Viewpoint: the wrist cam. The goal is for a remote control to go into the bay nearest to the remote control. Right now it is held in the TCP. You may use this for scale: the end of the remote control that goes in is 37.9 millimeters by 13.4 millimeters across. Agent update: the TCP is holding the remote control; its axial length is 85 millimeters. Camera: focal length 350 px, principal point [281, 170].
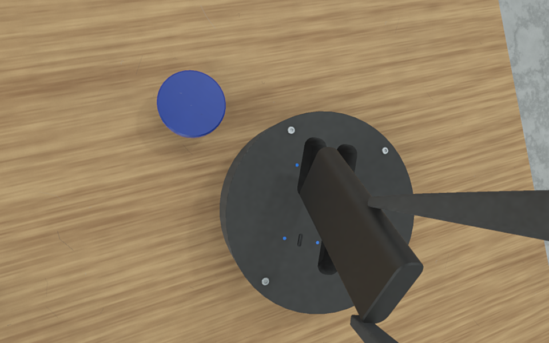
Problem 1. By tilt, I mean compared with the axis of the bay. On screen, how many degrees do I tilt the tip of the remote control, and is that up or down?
35°, down
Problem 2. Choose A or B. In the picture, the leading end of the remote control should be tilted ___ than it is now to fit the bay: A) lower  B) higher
A
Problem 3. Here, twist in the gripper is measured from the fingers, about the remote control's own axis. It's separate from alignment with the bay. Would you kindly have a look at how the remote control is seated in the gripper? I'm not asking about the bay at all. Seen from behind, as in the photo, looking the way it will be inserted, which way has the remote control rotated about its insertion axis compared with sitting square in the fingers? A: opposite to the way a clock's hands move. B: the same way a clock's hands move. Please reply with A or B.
A
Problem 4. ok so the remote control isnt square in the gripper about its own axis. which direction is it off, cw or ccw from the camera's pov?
ccw
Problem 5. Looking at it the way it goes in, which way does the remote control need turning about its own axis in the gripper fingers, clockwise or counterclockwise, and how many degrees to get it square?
3° clockwise
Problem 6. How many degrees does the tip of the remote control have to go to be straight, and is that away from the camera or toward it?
3°, away from the camera
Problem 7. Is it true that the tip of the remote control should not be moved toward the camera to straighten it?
Yes
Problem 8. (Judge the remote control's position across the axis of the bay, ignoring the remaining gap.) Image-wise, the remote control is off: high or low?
Low
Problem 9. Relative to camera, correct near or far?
Far
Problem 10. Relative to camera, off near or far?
Near
